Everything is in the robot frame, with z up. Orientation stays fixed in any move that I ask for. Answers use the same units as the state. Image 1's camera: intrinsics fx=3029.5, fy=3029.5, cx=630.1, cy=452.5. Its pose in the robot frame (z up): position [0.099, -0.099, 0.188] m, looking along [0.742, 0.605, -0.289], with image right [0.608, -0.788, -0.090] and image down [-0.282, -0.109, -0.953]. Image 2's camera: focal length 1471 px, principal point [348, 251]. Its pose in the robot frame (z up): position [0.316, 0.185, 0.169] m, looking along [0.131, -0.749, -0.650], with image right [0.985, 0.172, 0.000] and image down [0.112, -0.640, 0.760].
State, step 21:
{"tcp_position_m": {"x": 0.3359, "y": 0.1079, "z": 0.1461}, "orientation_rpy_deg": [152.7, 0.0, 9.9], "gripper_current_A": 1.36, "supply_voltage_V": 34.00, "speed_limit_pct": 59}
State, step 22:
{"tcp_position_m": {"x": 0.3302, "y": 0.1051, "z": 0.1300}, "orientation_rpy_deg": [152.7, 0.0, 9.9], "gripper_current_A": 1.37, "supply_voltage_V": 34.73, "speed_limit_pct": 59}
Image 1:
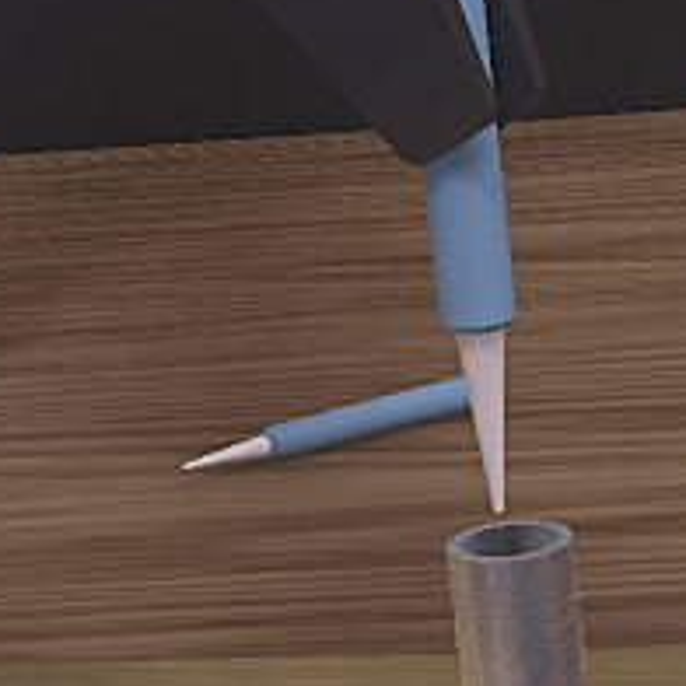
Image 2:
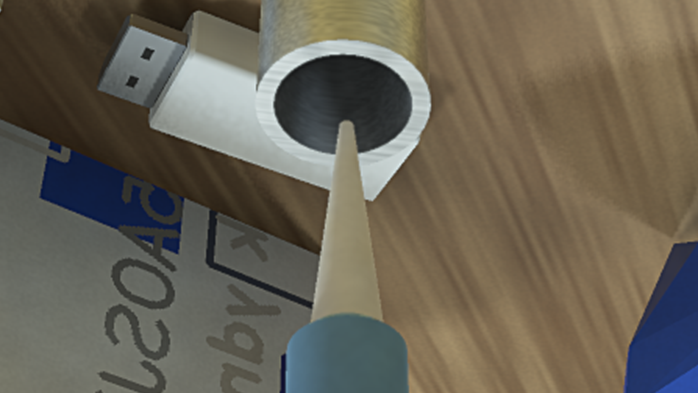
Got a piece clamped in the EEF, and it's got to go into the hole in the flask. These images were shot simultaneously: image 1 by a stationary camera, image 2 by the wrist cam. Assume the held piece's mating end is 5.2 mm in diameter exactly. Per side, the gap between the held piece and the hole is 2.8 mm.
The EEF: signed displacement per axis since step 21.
{"x": -0.0057, "y": -0.0028, "z": -0.0161}
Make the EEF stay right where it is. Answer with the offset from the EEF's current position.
{"x": 0.0000, "y": 0.0000, "z": 0.0000}
